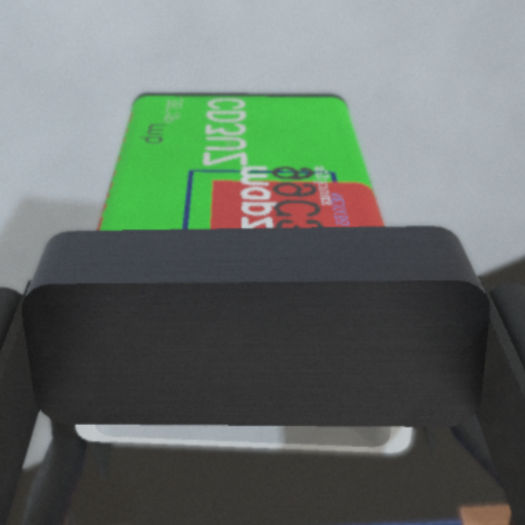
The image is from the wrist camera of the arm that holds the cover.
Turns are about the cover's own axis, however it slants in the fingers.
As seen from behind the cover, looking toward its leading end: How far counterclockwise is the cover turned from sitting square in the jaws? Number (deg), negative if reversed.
0.0
